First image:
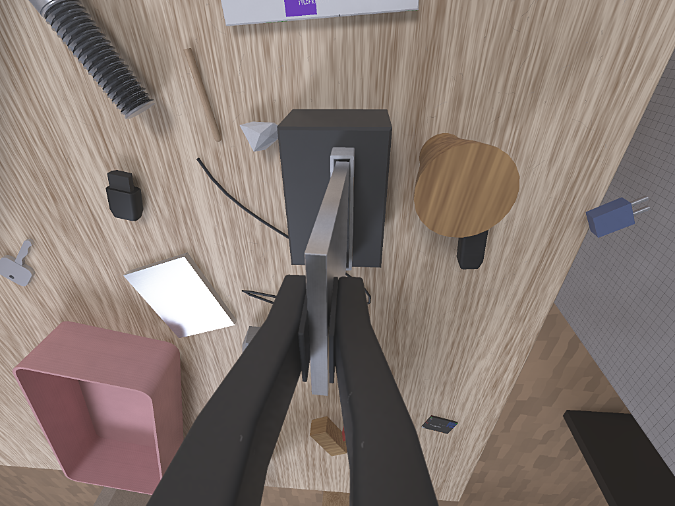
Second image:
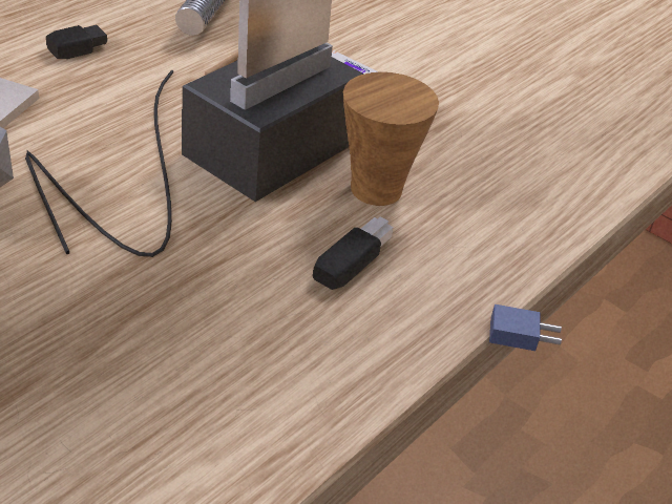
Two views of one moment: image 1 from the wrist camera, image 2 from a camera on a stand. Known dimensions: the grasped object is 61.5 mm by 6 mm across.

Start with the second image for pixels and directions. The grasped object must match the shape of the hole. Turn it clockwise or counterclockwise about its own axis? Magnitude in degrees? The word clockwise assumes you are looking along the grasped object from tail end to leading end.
1° counterclockwise
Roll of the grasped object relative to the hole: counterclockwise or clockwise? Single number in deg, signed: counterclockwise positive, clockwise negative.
-1
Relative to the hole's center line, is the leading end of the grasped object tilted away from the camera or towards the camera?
towards
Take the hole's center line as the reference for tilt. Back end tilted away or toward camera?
away
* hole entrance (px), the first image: [342, 218]
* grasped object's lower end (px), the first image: [341, 220]
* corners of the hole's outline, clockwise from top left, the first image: [334, 159], [349, 159], [348, 267], [335, 267]
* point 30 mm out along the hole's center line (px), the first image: [338, 250]
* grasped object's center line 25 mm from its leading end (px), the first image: [336, 246]
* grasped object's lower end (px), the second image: [284, 57]
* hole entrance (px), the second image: [283, 62]
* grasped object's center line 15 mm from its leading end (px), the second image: [285, 31]
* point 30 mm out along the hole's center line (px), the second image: [287, 9]
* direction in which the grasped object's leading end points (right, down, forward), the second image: [-0.08, 0.78, 0.62]
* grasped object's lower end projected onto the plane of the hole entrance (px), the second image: [284, 61]
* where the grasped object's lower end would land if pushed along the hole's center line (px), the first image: [341, 218]
